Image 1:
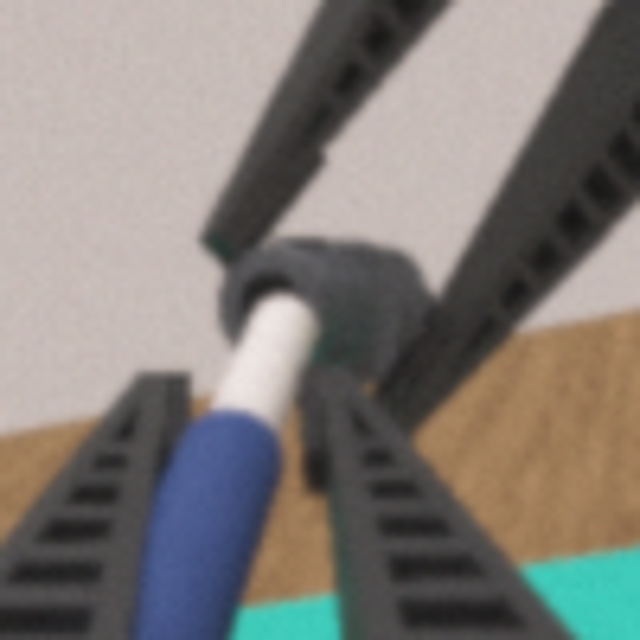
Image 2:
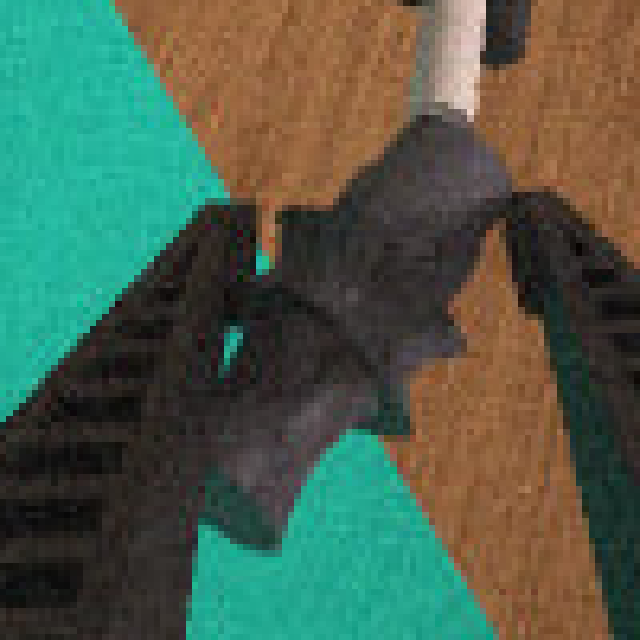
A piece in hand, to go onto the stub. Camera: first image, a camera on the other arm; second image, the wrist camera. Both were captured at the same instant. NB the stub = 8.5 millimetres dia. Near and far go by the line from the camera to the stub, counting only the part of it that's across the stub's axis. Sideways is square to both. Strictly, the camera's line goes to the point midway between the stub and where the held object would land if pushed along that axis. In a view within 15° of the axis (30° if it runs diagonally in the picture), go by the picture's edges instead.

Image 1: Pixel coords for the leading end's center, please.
x=268, y=304

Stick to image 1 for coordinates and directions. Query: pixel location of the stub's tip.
x=283, y=328

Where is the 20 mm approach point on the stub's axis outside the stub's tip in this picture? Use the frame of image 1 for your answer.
x=302, y=281

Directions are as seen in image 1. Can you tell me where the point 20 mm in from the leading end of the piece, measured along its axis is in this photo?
x=323, y=311

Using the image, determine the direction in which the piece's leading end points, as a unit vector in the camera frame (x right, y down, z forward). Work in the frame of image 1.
[-0.40, -0.19, -0.90]

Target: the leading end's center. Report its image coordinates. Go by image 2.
x=458, y=162

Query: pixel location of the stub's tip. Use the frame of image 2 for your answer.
x=439, y=123

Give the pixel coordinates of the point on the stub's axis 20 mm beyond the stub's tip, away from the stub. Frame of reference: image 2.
x=420, y=266

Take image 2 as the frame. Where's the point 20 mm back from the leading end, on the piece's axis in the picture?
x=367, y=285

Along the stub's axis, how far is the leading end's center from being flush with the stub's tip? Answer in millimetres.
4.6 mm

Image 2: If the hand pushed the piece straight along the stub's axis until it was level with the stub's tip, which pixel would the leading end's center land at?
x=461, y=131

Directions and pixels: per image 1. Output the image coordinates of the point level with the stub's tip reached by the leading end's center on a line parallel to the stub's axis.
x=264, y=315

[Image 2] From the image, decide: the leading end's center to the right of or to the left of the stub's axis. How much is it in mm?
2.9 mm right

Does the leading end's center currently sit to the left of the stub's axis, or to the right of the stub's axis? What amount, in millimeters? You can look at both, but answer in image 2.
2.9 mm right

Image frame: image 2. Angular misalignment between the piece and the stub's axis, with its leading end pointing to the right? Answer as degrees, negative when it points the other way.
+26

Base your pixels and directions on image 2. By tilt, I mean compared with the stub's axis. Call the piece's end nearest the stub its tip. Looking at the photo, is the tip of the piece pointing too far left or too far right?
It's pointing too far right.
